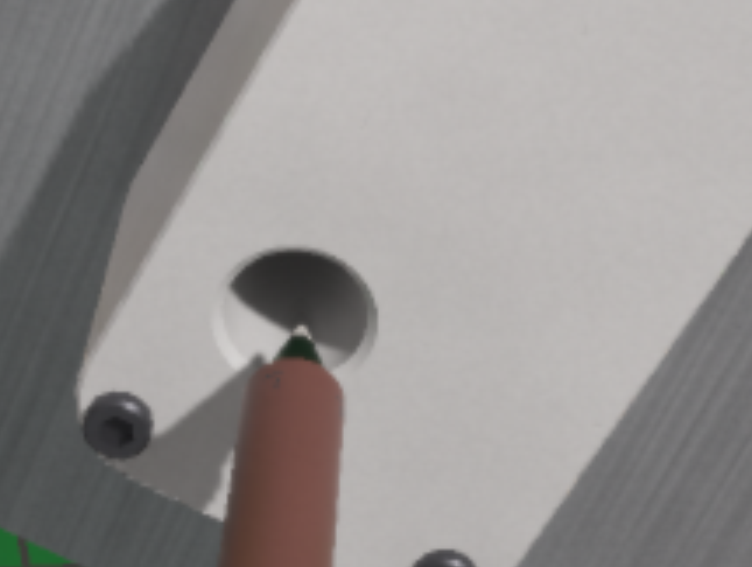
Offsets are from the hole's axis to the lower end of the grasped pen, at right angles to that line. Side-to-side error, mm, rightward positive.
0.7 mm
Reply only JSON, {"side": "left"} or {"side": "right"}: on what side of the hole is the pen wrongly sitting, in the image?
{"side": "right"}
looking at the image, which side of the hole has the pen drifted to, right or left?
right
